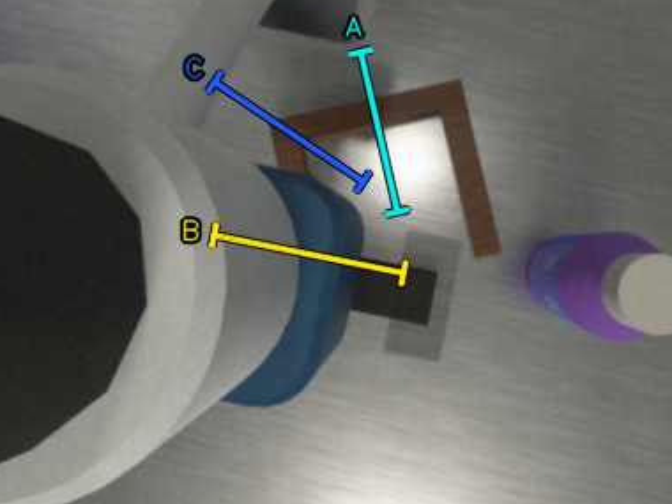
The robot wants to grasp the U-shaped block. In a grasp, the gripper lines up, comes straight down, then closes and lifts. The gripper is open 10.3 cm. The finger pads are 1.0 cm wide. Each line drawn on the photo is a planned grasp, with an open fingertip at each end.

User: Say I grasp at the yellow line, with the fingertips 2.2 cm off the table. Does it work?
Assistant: No.
